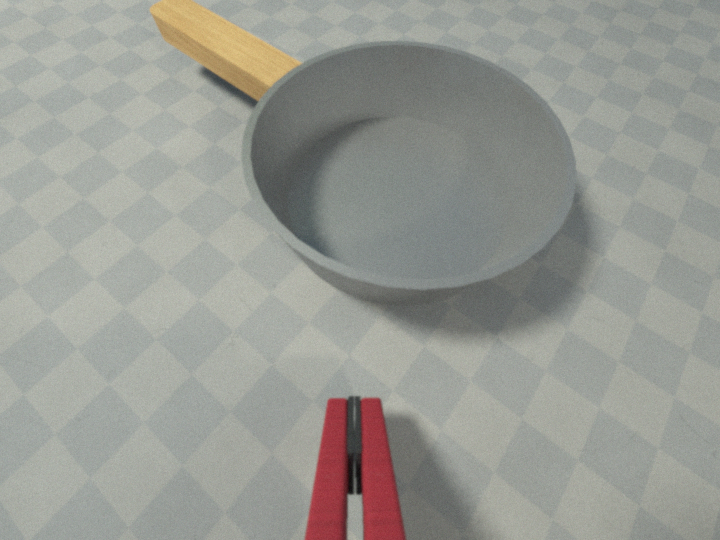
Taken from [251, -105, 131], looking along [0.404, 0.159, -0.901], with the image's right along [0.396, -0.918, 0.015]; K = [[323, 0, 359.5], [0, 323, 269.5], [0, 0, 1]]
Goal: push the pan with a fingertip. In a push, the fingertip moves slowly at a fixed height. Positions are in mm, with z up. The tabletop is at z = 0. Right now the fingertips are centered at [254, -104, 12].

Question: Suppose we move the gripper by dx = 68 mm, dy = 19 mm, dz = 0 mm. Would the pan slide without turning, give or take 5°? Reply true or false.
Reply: true
